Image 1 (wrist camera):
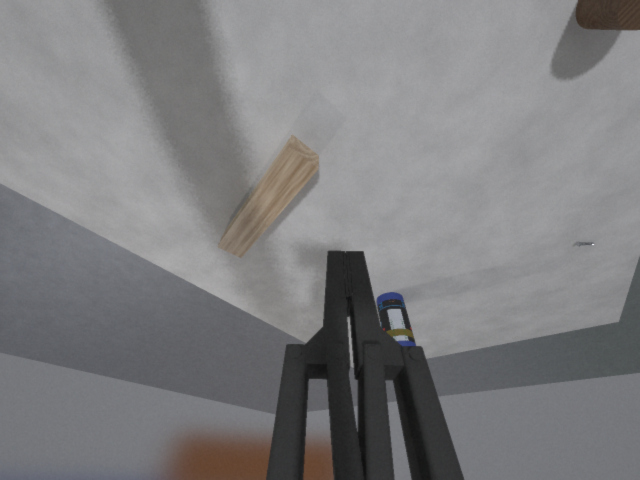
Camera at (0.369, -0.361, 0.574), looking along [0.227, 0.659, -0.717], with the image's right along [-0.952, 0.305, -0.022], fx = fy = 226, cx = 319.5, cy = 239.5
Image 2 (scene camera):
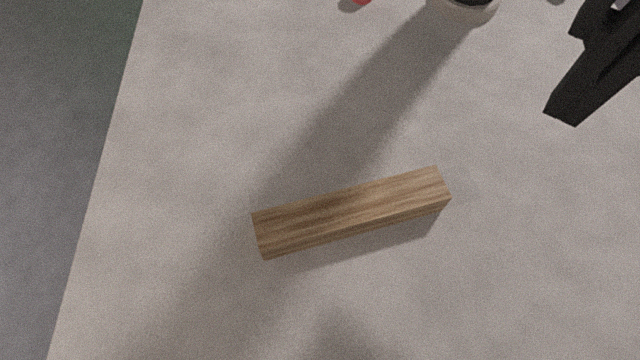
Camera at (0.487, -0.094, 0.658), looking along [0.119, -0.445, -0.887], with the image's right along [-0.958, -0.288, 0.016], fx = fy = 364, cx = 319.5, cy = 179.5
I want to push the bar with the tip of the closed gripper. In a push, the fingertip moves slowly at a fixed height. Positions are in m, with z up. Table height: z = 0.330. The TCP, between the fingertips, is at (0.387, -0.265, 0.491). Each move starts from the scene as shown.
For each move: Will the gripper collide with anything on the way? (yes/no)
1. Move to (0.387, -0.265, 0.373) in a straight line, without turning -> no
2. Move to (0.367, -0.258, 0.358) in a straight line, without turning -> no
